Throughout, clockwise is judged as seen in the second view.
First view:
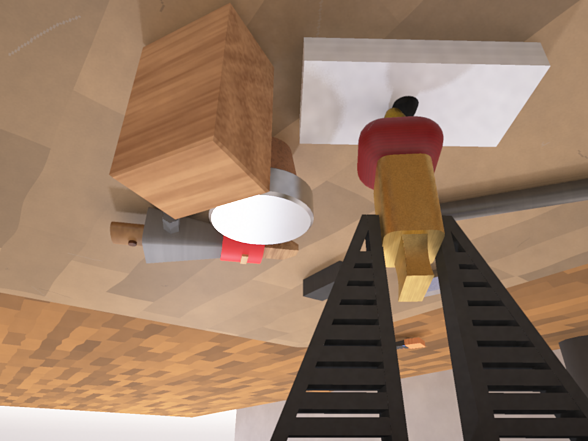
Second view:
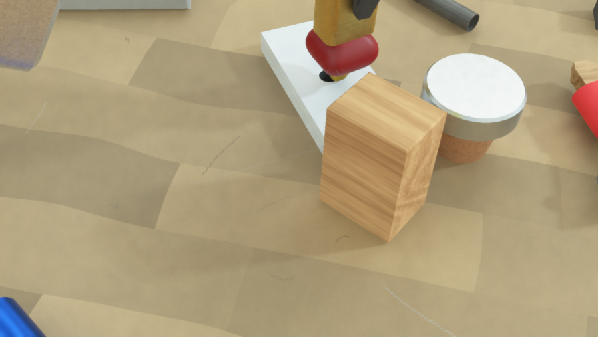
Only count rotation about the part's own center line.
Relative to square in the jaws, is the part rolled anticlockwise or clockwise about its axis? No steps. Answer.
Anticlockwise
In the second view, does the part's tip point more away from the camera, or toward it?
Away
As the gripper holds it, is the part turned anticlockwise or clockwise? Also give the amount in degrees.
7 degrees anticlockwise
